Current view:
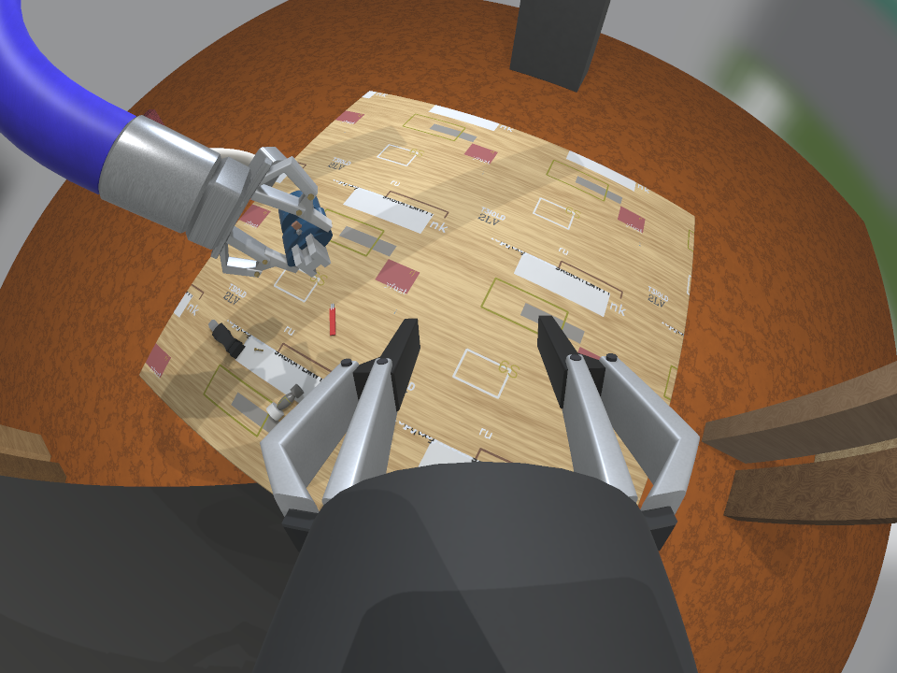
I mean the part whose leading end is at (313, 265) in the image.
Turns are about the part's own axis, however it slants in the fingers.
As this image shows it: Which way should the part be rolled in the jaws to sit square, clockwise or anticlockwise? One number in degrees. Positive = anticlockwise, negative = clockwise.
+19
